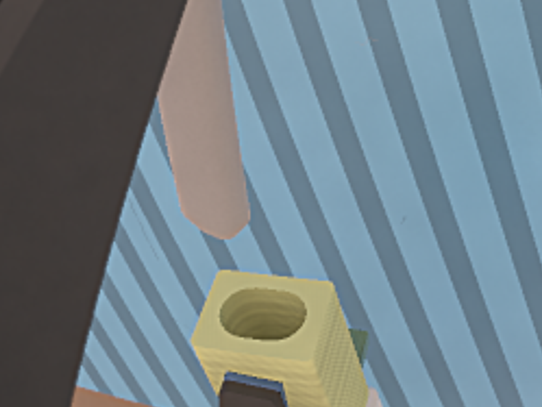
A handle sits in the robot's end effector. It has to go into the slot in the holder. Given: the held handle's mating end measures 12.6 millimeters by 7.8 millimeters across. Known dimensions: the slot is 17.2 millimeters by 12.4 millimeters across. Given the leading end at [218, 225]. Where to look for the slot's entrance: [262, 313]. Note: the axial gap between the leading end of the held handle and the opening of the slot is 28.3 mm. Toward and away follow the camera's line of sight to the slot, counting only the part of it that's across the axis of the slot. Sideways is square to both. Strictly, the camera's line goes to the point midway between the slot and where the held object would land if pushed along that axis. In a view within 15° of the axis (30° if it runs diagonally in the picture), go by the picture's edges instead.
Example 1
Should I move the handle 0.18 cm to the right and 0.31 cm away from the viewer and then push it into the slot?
Not yet. Swing the handle's back end 6 deg to the left and 6 deg away from the viewer, pivoting on its leading end. Roll it 14 deg anticlockwise, as seen from its back end. Then make that move, and guide it straight in.

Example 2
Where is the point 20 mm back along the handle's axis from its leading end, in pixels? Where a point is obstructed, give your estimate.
[202, 144]

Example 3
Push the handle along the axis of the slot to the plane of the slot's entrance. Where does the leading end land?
[258, 328]

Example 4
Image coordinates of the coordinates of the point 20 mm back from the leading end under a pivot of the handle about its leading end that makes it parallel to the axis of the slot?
[186, 138]
